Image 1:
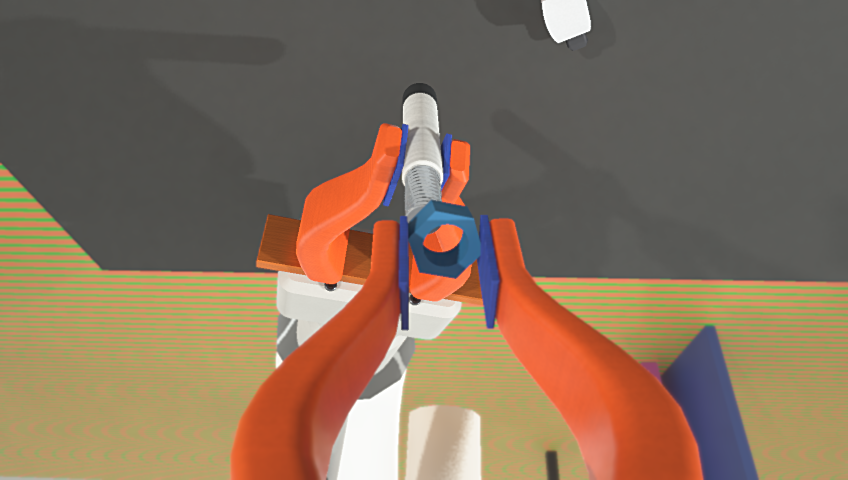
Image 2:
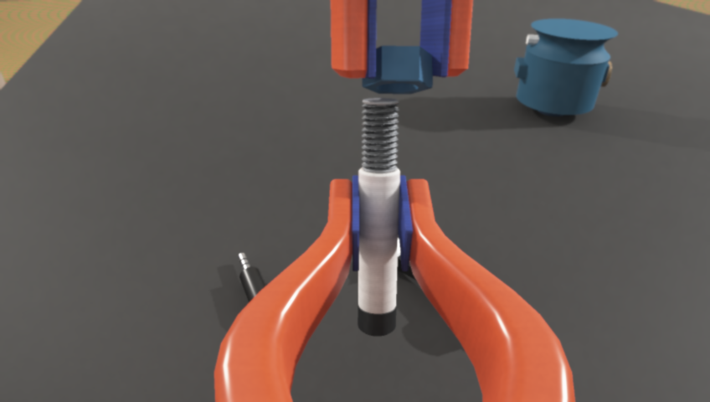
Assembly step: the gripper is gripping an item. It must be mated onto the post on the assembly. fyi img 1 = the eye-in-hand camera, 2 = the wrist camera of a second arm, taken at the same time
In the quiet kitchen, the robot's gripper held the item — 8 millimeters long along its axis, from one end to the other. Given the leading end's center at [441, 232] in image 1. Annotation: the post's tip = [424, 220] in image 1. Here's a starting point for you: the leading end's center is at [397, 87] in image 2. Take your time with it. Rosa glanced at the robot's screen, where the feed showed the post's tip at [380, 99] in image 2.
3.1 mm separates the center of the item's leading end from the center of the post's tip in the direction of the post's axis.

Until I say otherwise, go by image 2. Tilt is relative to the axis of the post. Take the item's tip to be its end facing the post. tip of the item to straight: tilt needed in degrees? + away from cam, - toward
+17°
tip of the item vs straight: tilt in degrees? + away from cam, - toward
-17°
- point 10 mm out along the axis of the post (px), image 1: [425, 246]
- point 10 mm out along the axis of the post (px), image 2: [381, 60]
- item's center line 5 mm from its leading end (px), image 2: [397, 68]
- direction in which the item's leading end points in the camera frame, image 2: [-0.01, 1.00, 0.02]
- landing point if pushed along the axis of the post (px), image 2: [397, 99]
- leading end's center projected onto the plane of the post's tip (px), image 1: [440, 224]
